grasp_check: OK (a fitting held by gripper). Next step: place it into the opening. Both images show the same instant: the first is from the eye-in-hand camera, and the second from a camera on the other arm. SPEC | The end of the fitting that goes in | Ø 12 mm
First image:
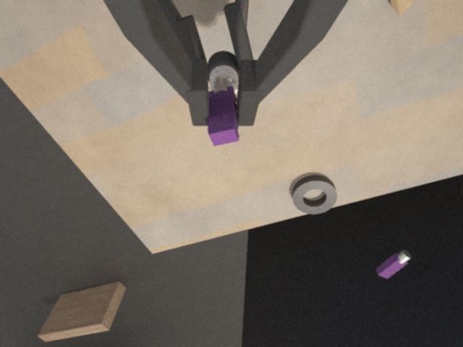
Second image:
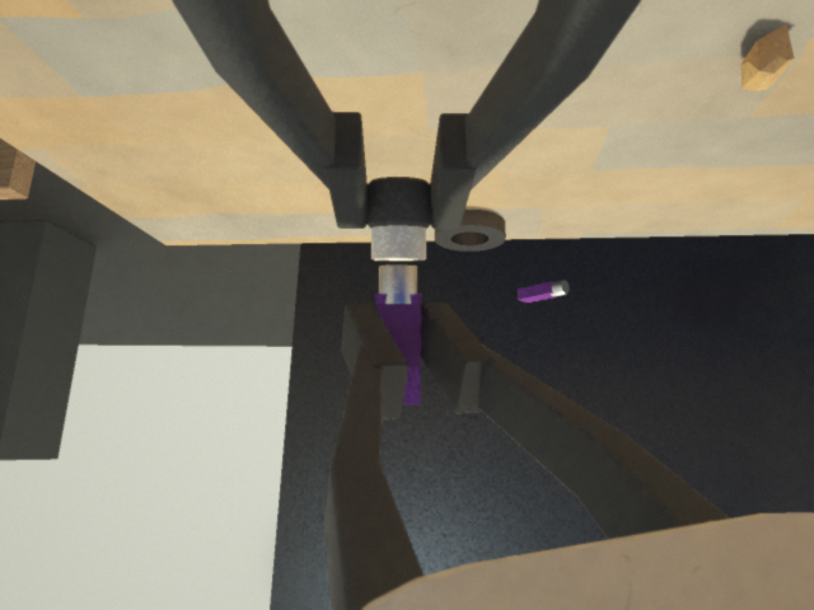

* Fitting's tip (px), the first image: (222,86)
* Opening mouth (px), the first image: (224,87)
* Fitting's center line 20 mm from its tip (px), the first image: (223,108)
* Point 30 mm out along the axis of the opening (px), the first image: (224,121)
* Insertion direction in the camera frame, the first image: [-0.03, -0.78, 0.62]
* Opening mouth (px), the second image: (398,259)
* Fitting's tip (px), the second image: (398,265)
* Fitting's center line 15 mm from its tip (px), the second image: (398,313)
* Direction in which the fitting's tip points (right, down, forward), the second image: [0.00, -1.00, -0.04]
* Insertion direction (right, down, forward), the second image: [0.00, -1.00, -0.04]
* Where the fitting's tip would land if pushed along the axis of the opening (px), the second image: (398,258)
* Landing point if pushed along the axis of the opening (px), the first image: (222,83)
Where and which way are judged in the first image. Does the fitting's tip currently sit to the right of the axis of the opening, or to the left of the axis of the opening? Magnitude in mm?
0.8 mm left
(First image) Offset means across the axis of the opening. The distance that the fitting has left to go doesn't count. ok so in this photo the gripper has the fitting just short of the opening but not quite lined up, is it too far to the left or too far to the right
too far to the left
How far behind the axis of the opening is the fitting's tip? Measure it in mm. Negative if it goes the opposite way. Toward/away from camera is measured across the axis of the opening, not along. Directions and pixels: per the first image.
-2.5
